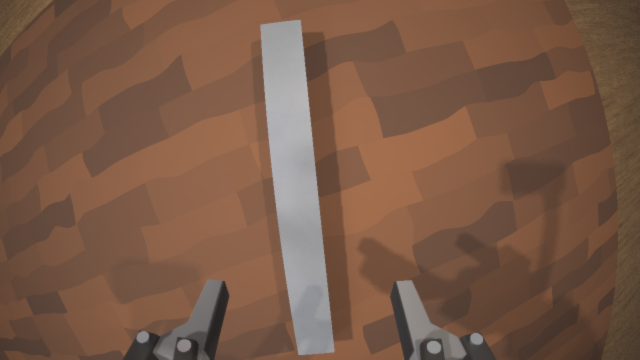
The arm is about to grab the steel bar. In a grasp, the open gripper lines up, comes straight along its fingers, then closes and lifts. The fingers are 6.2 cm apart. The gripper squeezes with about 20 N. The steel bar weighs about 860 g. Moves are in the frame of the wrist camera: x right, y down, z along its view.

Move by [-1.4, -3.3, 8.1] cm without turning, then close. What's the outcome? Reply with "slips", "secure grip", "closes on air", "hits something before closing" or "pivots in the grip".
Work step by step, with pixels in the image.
Open fingertips: [243, 192] and [340, 193]
Their height above the table: 0.6 cm
Way in: clear.
The fingers overlap it by 1.7 cm from their tips.
Width at the pads: 2.6 cm
Once gripped, the pads press on it about 5° from head-on.
Weight: about 860 g
Center of mass: [297, 197]
The pads can hold that.
Answer: secure grip

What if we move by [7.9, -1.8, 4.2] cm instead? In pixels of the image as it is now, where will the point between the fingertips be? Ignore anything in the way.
[458, 222]

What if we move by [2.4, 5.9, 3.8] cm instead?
[356, 359]
